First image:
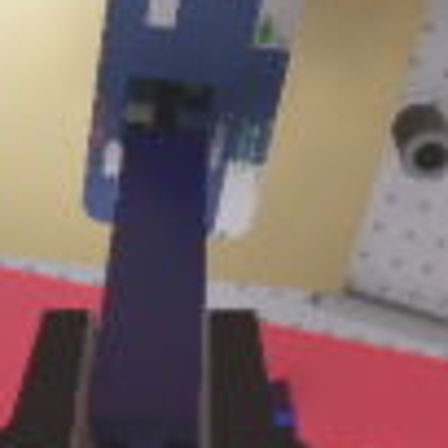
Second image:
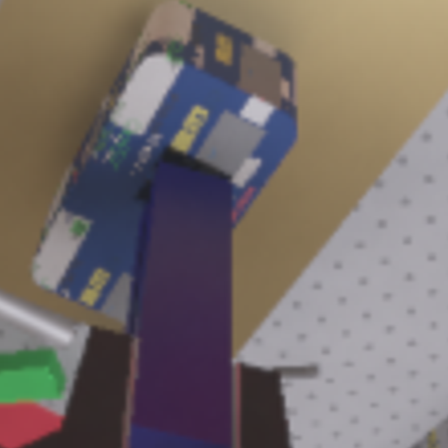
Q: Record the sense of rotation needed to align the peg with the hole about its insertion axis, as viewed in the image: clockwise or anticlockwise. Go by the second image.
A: clockwise

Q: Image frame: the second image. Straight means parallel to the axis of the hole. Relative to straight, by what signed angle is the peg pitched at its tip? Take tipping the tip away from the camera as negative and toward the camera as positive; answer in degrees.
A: -3°

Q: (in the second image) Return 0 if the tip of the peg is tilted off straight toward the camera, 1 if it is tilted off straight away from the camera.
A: 1

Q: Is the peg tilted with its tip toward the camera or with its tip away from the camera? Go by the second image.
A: It's tilted 3° with its tip away from the camera.

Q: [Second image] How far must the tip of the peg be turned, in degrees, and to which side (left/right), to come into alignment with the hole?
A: 2 degrees, right

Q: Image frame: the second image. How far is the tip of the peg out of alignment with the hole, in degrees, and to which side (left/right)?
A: 2 degrees, left

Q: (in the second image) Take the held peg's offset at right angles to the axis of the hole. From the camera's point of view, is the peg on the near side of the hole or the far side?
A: The near side.
